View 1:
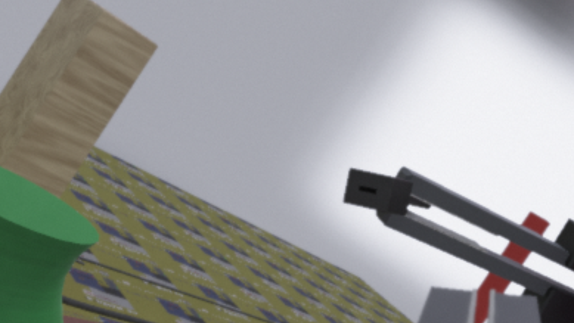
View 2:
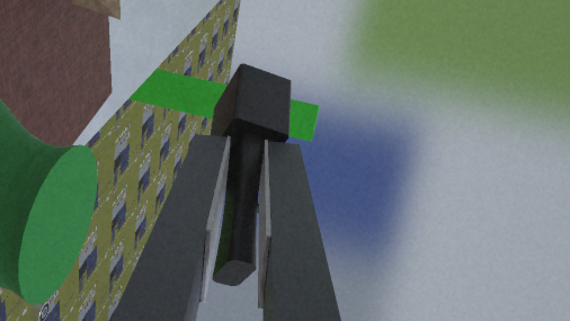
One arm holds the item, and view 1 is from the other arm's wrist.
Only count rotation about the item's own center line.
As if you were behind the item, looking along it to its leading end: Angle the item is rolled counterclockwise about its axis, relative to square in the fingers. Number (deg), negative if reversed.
-20

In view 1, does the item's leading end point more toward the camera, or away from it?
Toward
